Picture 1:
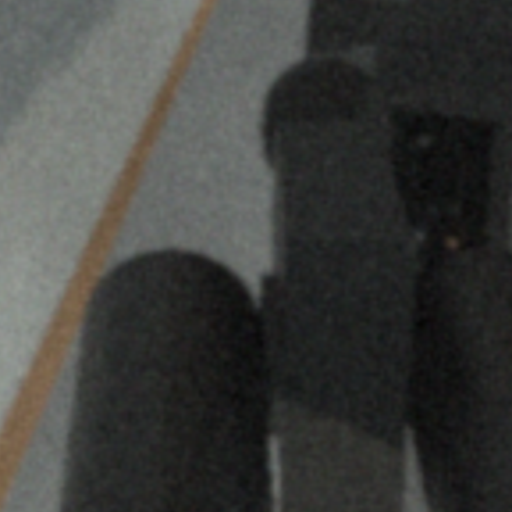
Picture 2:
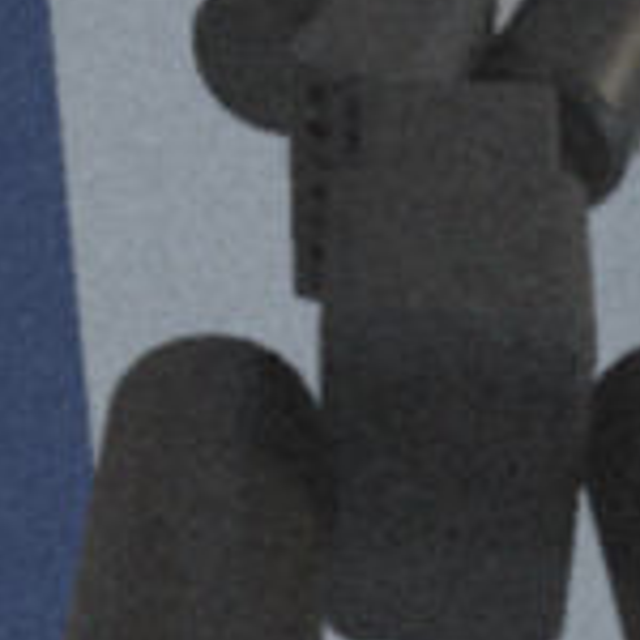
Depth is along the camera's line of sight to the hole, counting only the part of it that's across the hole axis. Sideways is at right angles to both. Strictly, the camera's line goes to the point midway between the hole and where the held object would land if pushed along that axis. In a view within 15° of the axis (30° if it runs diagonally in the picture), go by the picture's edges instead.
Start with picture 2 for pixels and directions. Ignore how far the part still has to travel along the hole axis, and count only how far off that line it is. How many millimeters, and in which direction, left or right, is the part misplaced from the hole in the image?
8.4 mm, left
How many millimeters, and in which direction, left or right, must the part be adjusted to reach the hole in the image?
8.4 mm, right
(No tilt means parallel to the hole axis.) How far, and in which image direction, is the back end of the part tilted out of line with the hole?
21° to the right
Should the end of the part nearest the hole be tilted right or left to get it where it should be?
right
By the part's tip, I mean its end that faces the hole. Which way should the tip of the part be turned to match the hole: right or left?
Right
